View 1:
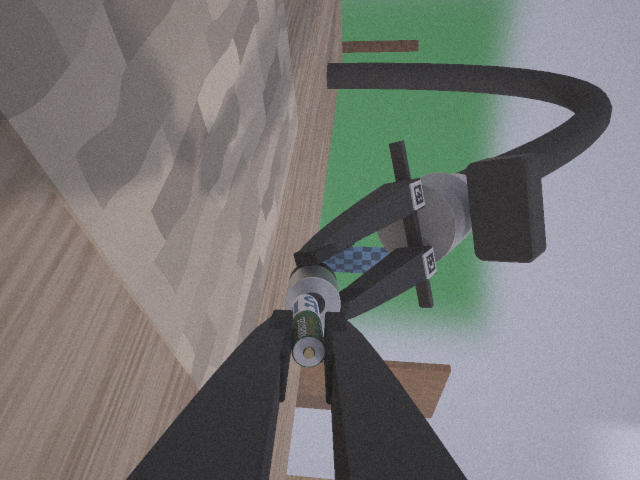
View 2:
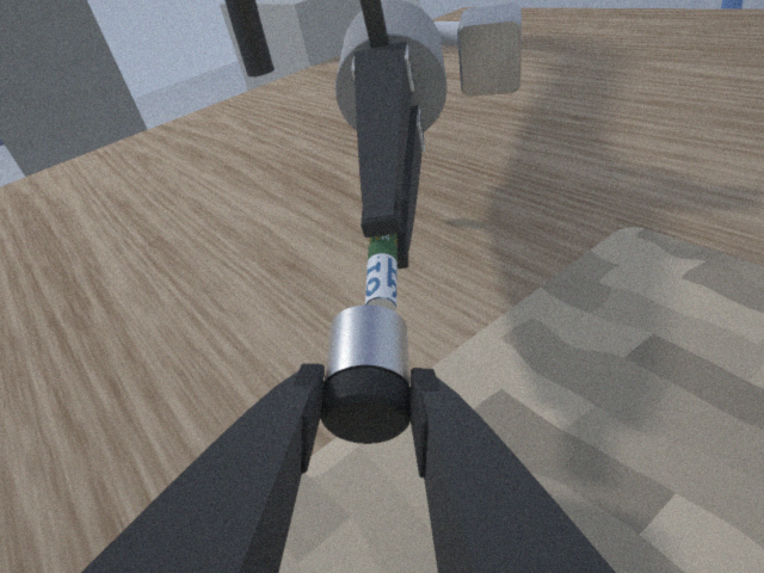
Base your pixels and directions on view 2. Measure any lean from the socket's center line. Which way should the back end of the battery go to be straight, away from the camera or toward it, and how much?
Away from the camera, 3 degrees.

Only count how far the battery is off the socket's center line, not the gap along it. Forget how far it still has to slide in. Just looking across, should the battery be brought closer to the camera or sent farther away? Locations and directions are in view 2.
closer

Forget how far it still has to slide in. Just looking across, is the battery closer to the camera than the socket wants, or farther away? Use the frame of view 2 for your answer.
farther away

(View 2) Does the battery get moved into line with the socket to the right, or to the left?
left

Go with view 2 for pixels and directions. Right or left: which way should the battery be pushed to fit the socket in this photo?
It should be pushed to the left.
